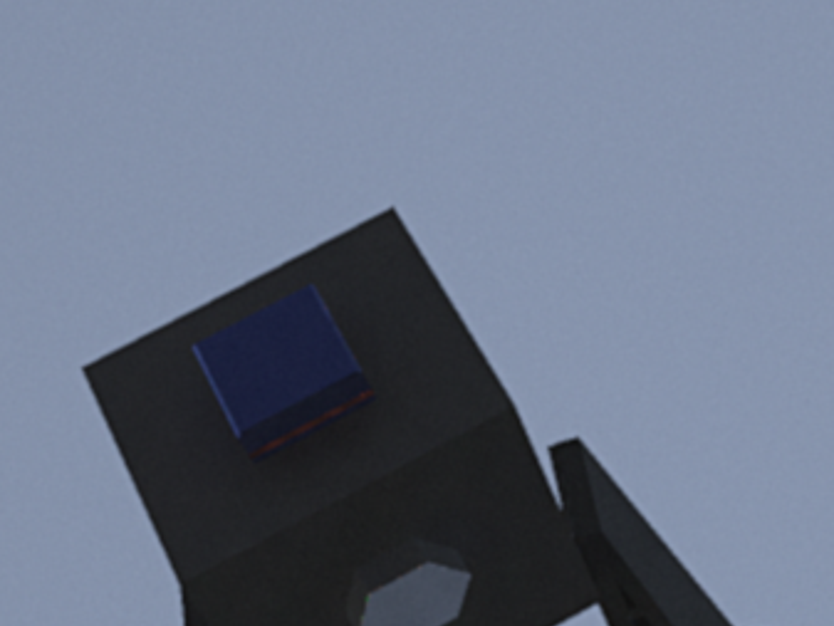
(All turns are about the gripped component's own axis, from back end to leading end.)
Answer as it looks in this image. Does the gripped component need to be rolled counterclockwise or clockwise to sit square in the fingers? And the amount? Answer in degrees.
15° clockwise
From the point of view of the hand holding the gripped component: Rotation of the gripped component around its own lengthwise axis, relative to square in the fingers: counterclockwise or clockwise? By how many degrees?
15° clockwise
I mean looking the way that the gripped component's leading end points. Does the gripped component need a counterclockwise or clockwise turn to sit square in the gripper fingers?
counterclockwise
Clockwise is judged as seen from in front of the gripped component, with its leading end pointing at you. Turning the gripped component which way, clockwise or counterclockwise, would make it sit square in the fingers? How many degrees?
15° clockwise
